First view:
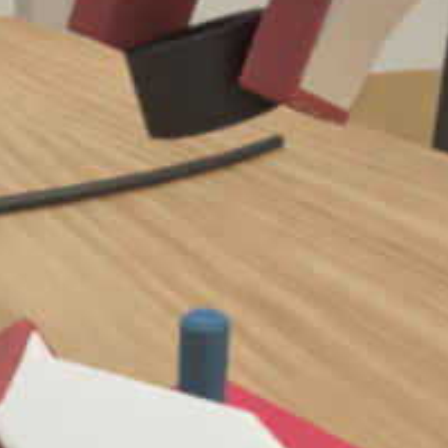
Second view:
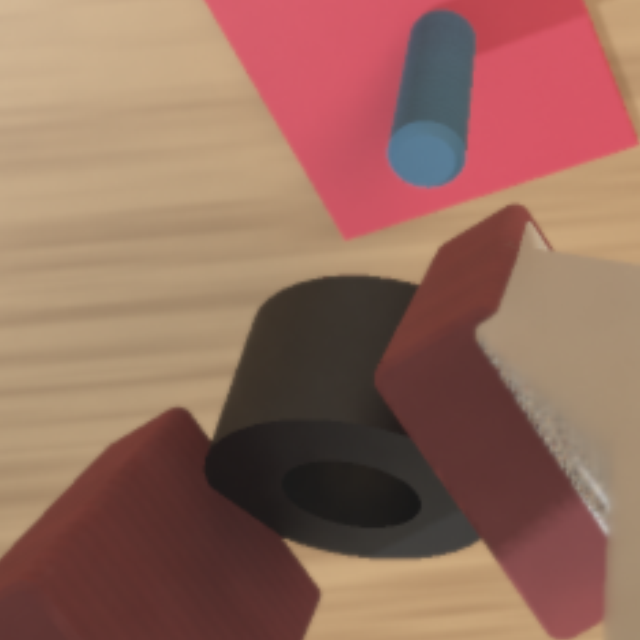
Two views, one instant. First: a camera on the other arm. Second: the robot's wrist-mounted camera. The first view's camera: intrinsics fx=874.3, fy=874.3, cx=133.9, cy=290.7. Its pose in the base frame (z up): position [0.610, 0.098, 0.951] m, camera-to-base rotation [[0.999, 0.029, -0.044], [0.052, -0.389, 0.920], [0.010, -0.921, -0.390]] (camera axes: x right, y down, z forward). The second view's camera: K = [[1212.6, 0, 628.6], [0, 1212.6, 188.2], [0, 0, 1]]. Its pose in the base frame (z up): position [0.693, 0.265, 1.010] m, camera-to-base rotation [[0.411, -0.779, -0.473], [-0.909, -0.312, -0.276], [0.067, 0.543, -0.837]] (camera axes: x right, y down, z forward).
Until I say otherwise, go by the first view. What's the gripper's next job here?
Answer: Swing the gripped spacer's rear end 18° right, pivoting on its leading end. Move the gripped spacer 1 mm to the near side. Then push it straight on.
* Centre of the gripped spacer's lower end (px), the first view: (219, 115)
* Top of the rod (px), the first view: (205, 315)
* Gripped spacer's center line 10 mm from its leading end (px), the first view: (203, 58)
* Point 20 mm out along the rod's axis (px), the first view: (209, 213)
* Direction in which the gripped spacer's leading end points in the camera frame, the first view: [0.29, 0.89, 0.34]
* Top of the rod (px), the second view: (426, 160)
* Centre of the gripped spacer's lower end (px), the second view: (387, 354)
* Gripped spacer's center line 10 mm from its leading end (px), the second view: (363, 448)
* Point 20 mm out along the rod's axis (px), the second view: (412, 257)
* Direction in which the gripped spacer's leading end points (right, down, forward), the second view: [0.08, -0.75, 0.66]
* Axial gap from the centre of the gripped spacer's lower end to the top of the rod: 37 mm
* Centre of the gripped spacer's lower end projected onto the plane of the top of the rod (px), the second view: (418, 151)
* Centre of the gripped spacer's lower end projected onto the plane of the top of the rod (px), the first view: (209, 312)
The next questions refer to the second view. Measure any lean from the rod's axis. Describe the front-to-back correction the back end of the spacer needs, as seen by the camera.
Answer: Leaning toward the camera
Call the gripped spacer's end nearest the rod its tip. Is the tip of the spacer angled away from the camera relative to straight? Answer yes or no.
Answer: no
